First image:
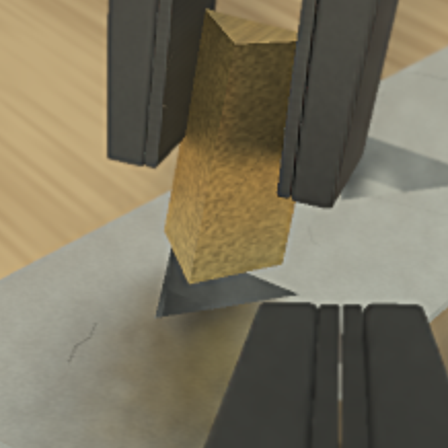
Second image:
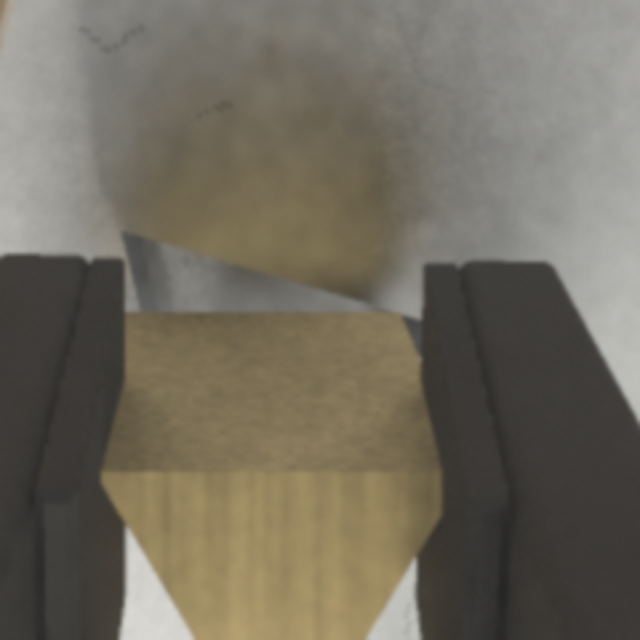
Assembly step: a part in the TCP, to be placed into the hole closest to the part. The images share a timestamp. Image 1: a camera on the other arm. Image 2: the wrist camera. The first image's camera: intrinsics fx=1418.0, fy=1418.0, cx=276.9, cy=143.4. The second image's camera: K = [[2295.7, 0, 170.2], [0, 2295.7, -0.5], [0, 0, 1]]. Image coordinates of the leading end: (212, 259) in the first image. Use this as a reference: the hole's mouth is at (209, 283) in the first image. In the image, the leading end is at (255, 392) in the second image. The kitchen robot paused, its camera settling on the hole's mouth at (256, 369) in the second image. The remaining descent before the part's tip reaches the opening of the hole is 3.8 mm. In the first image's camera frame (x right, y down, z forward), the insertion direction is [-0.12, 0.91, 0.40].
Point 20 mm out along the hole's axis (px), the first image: (224, 149)
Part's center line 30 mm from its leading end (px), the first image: (253, 46)
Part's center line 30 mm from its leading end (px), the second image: (278, 561)
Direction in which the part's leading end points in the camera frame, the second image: [0.00, -0.10, 1.00]
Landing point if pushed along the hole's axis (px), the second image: (256, 369)
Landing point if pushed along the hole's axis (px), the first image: (209, 283)
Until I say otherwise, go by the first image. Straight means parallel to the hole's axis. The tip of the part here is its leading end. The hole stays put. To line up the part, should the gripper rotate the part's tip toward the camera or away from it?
Rotate the tip 6° away from the camera.
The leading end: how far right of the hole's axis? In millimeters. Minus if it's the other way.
0.0
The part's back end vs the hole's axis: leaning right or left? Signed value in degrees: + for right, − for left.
4
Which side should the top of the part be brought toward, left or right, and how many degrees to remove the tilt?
Left, 4°
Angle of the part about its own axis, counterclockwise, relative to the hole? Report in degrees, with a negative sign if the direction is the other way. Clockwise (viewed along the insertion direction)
17
